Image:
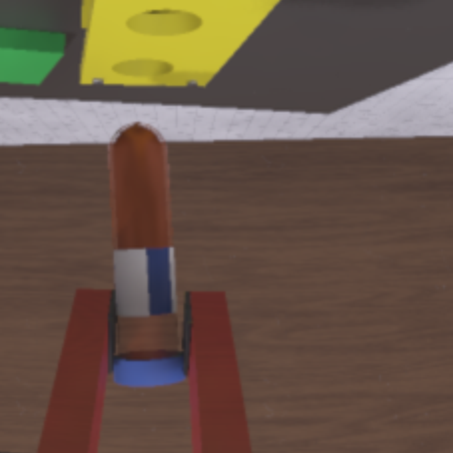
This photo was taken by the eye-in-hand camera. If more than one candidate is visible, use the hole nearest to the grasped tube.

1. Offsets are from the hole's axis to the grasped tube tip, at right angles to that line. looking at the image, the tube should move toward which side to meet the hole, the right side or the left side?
the right side

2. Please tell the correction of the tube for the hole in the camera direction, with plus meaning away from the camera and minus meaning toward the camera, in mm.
-10.2 mm

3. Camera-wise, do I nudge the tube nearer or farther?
nearer

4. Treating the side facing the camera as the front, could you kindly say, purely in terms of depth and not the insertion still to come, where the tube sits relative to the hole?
Behind it

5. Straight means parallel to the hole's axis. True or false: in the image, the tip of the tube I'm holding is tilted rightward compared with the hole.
False
